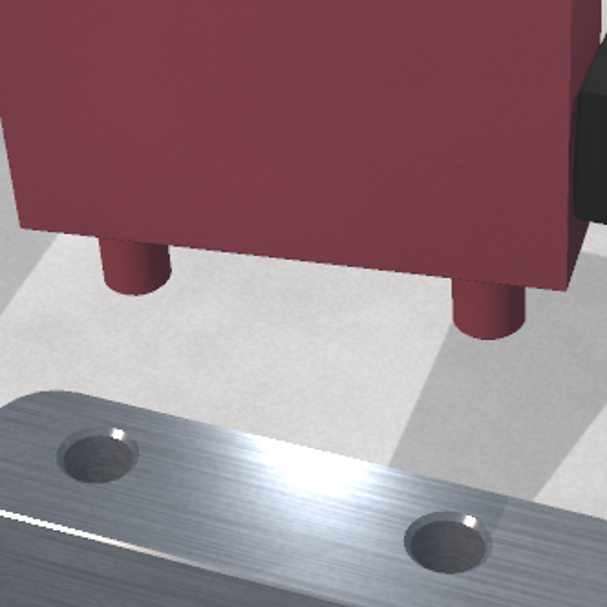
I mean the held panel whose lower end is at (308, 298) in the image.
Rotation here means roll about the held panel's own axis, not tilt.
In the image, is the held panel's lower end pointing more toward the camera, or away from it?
away
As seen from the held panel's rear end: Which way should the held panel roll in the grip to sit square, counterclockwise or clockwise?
clockwise
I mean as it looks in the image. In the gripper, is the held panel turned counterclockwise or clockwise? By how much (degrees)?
counterclockwise, 3 degrees
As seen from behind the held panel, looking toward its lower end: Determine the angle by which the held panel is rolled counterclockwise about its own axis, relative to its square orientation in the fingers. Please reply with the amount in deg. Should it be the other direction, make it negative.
3
